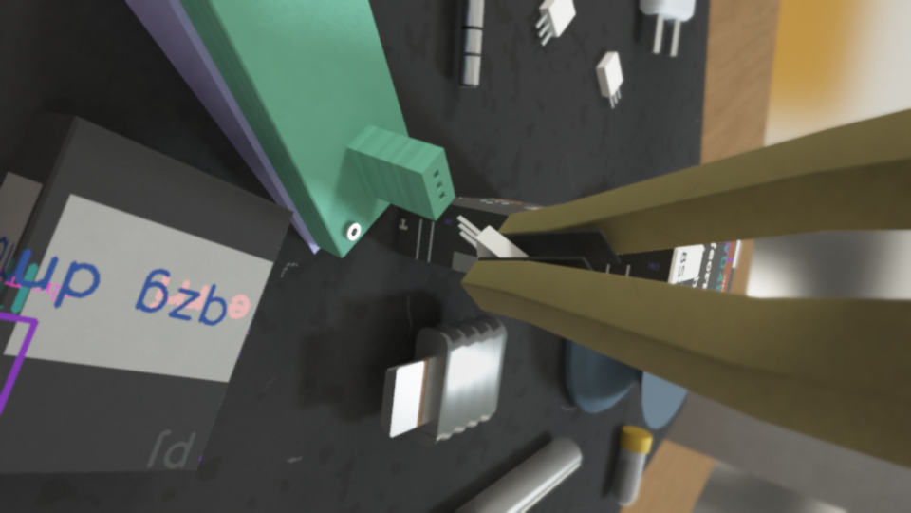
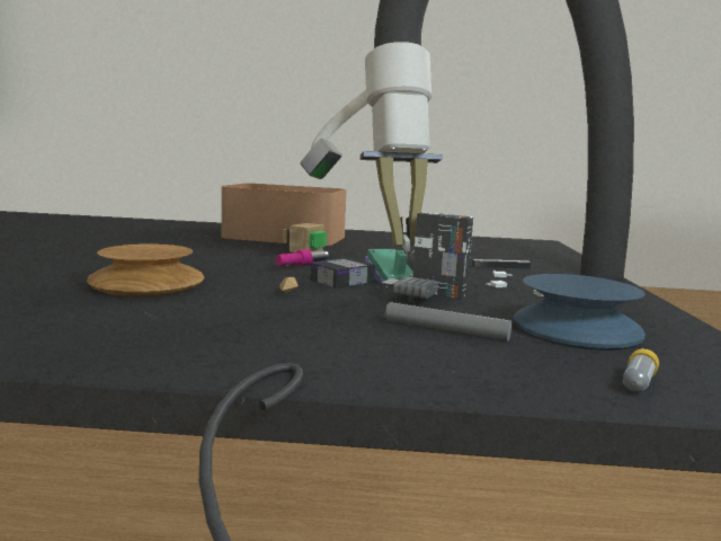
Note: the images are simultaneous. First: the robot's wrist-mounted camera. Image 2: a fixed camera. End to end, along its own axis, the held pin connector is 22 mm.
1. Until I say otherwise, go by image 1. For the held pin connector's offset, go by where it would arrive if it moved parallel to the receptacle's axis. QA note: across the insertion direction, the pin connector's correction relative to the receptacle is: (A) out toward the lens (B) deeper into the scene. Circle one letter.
A
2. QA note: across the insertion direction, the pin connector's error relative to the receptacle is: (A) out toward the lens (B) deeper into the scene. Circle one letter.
B
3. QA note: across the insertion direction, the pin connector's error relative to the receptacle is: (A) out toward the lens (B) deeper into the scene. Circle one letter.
B
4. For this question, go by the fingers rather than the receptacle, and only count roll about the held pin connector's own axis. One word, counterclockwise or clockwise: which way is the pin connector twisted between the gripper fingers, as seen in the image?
counterclockwise
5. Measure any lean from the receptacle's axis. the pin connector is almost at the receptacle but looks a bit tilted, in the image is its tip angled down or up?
its tip is angled up.
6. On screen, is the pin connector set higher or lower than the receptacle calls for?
lower
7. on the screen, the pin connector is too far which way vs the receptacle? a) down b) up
a
